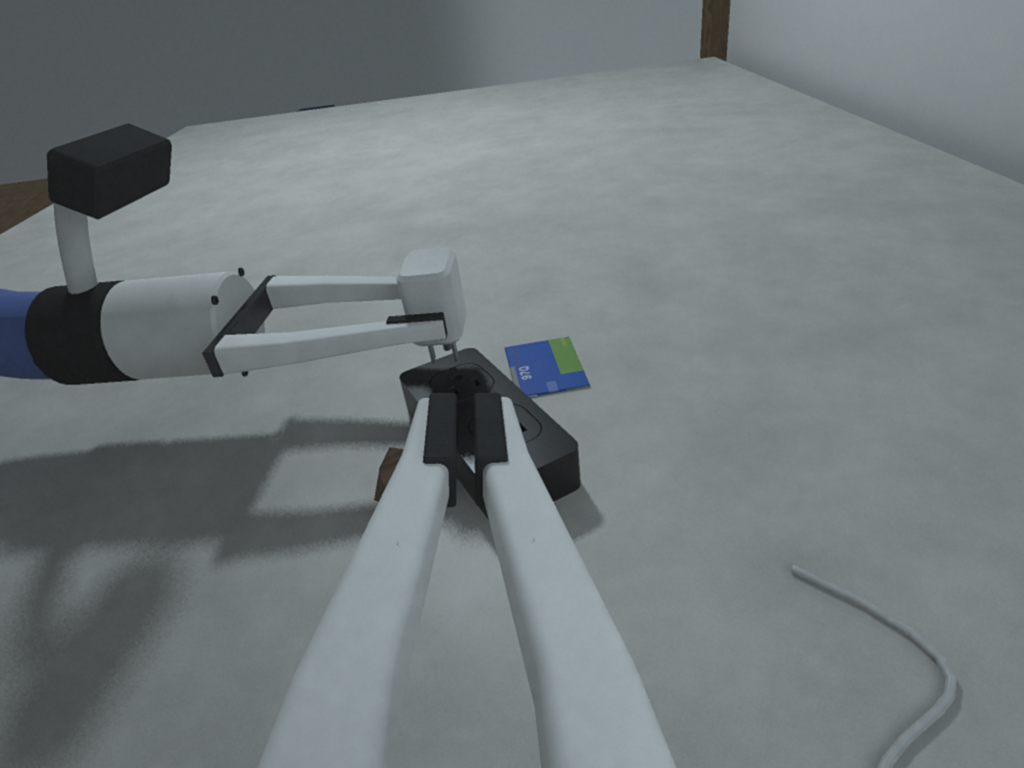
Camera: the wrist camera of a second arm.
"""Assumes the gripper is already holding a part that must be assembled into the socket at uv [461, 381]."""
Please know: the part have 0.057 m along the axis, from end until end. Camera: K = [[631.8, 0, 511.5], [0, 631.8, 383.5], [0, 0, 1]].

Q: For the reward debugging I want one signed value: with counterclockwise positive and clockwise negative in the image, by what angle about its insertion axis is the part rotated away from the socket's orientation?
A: -32°
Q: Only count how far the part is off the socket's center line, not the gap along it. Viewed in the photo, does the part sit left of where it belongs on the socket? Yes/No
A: Yes
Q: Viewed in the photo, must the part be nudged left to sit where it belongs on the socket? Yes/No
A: No
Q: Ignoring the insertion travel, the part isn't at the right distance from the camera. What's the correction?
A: Bring it closer to the camera.
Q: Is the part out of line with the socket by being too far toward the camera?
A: No
